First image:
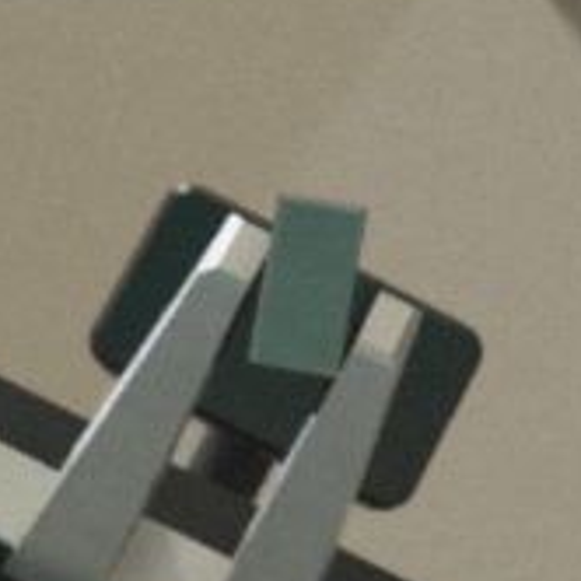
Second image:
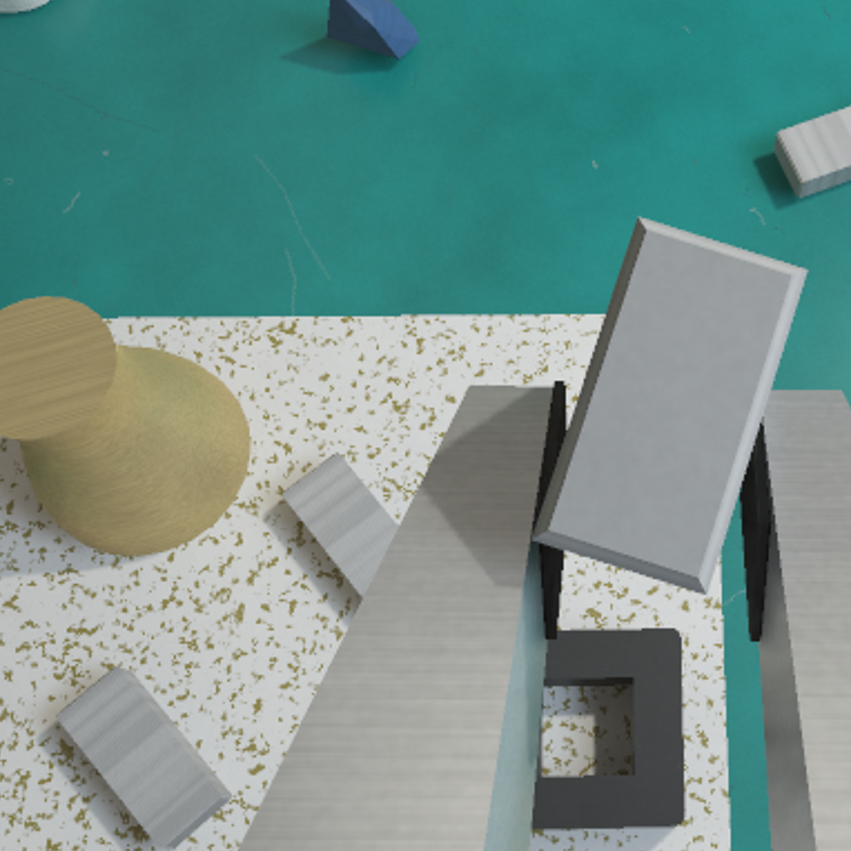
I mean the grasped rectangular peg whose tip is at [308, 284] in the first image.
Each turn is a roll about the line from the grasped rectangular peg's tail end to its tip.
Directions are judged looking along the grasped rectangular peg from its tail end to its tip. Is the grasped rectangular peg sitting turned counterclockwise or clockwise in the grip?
Clockwise

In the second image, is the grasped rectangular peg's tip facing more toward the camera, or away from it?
Away

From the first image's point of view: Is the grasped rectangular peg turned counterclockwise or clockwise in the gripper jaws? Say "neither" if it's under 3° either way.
Counterclockwise
